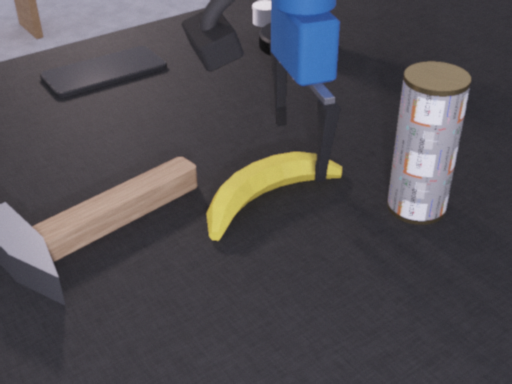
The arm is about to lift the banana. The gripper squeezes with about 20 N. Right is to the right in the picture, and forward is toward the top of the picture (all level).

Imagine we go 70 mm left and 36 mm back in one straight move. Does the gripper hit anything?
No.
